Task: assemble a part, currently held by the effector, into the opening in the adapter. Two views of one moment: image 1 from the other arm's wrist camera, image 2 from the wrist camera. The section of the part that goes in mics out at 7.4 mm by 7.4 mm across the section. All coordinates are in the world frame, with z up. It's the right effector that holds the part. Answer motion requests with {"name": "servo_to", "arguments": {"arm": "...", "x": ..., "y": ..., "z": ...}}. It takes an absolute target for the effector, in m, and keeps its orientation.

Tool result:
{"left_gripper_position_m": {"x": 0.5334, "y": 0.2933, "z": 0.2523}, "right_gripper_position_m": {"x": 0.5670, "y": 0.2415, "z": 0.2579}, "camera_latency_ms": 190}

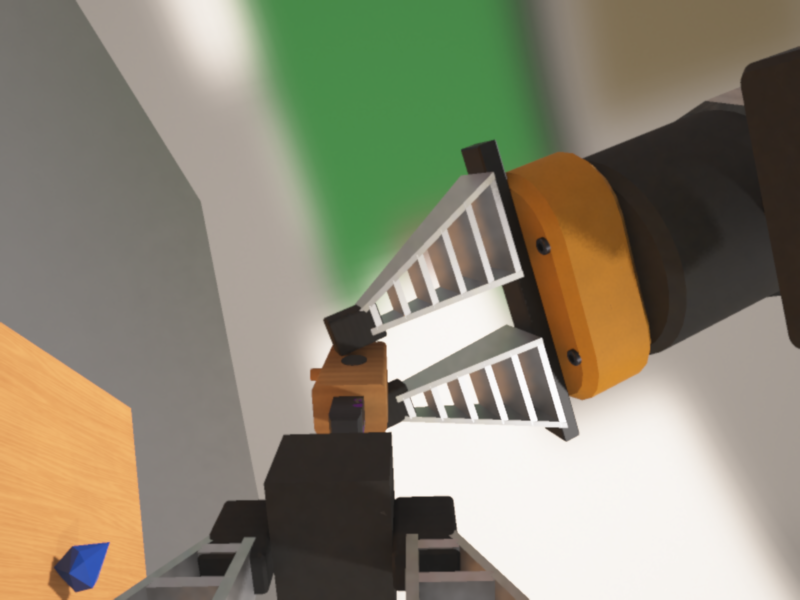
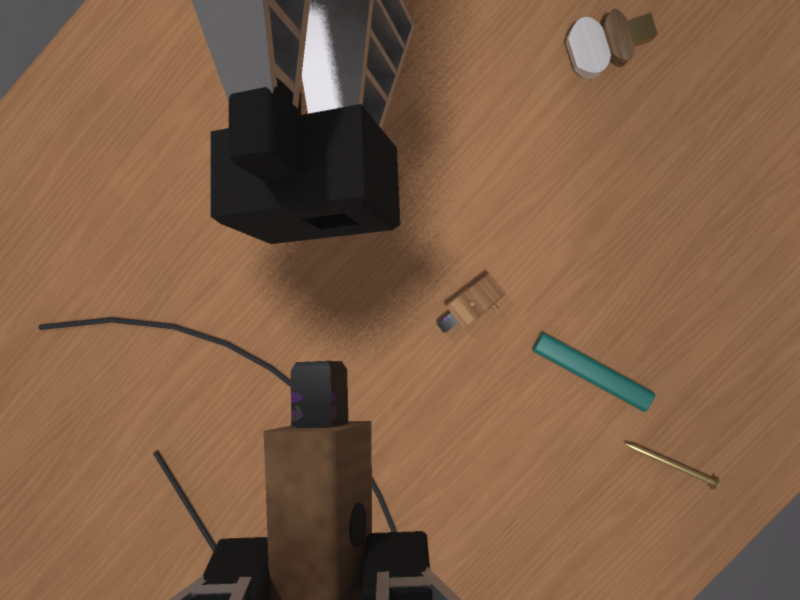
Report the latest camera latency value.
190 ms
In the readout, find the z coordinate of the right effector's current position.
0.2579
